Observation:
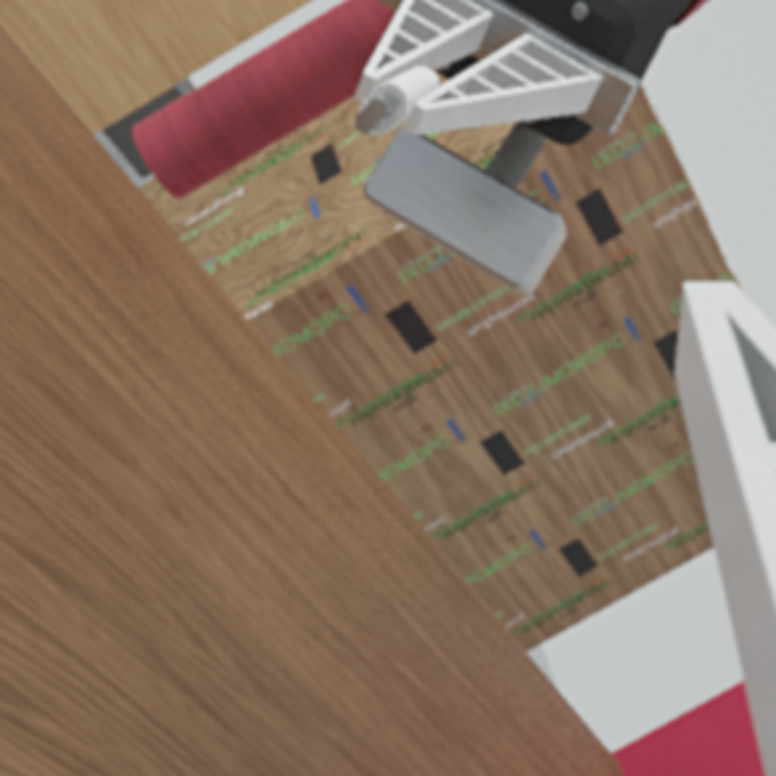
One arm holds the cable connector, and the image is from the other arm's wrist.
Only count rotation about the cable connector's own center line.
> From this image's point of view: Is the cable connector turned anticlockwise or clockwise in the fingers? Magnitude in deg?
18° clockwise
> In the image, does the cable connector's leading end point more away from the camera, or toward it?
toward
